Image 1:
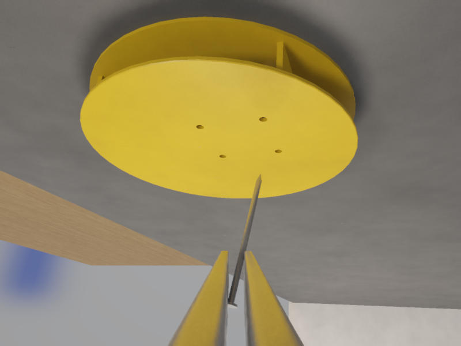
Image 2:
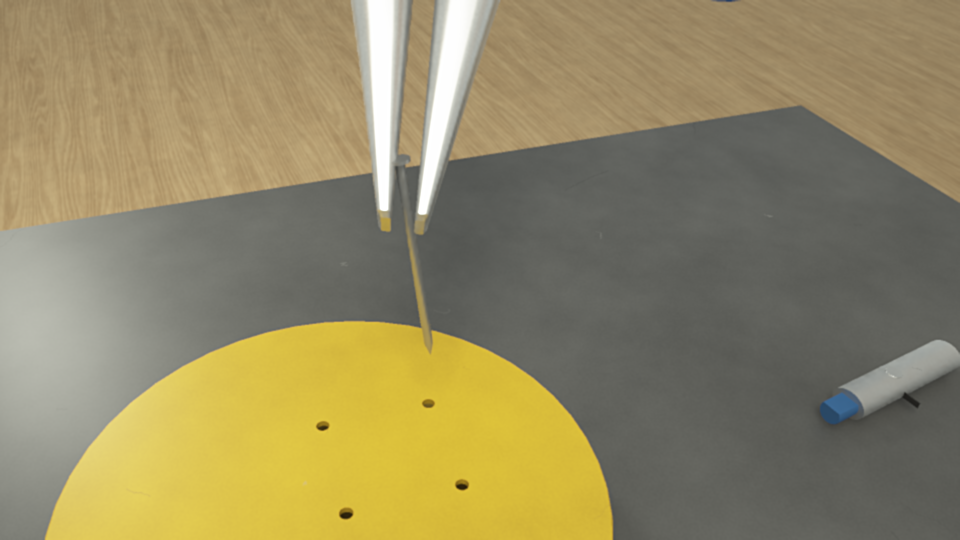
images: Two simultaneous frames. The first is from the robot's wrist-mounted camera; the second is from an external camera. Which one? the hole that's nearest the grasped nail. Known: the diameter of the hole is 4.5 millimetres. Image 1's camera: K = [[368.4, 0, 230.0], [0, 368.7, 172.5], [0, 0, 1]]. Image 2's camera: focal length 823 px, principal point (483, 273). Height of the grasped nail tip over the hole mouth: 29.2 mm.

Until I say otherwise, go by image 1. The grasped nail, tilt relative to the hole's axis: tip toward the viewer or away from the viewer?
Away
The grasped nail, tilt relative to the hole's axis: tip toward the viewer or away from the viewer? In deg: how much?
Away, 8 degrees
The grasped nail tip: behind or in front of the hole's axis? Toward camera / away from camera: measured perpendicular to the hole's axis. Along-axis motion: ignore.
Behind
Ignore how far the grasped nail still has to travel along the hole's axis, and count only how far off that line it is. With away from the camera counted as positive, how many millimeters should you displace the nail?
-7 mm
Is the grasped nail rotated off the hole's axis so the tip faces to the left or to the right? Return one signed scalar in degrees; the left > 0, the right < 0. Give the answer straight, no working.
-9
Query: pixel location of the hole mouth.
(263, 119)
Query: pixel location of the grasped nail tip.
(260, 174)
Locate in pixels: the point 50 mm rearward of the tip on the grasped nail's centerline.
(239, 267)
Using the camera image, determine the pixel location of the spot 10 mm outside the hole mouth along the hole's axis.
(262, 135)
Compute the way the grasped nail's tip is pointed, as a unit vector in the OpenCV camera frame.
[0.23, -0.83, 0.51]
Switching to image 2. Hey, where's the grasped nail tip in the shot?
(430, 354)
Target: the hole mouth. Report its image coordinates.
(428, 403)
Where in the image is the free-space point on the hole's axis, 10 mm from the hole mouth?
(429, 382)
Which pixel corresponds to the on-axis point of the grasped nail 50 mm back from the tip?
(407, 213)
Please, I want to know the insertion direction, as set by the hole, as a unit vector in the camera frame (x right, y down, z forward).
[-0.06, 0.80, 0.59]
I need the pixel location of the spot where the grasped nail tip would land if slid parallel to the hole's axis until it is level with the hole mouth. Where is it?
(428, 417)
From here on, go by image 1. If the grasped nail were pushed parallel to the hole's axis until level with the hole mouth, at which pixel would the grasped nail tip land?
(262, 126)
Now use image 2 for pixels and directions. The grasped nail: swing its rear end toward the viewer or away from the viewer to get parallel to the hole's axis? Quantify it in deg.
Toward, 8 degrees
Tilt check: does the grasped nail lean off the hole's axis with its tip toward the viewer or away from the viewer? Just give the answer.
Toward
